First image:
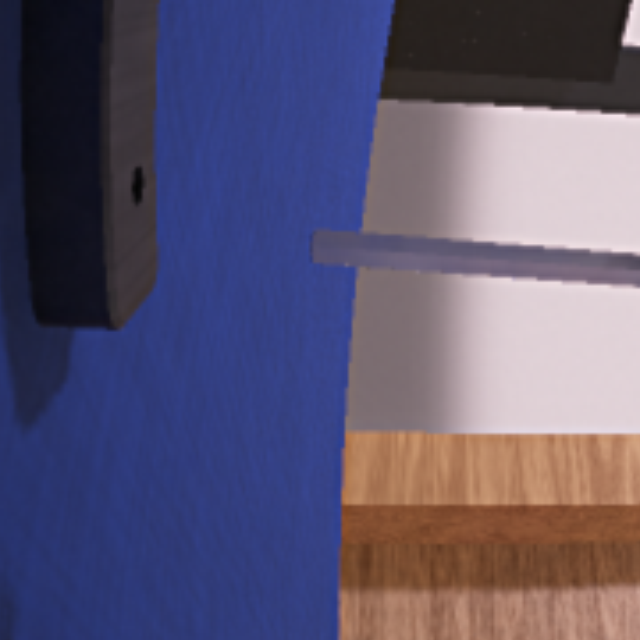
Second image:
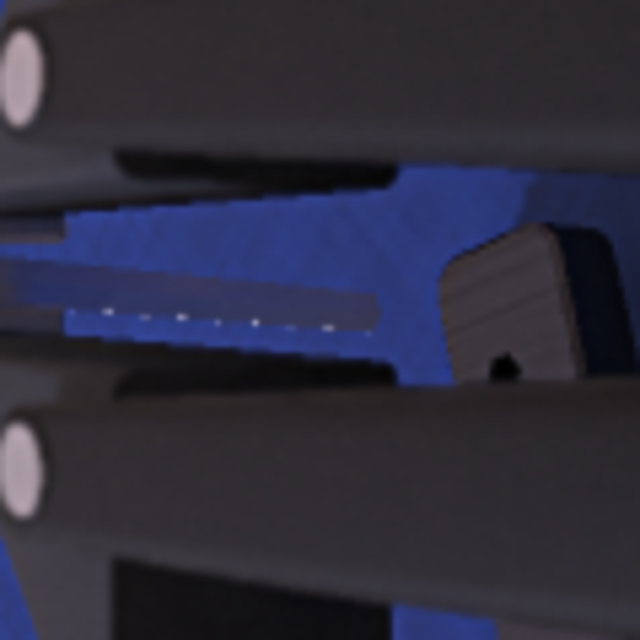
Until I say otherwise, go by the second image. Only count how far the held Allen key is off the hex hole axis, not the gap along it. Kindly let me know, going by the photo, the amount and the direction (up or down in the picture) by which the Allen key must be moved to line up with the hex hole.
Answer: Down, 6.3 mm
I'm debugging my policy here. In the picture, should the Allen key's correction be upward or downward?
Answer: Downward
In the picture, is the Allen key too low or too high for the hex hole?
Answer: It's too high in the picture.
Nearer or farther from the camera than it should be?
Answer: nearer
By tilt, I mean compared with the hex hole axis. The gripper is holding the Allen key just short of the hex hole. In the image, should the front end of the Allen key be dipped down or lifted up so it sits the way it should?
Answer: up
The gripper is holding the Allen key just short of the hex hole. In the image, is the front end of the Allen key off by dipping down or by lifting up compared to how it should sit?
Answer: down
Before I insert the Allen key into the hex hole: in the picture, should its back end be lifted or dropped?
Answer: Dropped
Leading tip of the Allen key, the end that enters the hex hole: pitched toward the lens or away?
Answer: Away
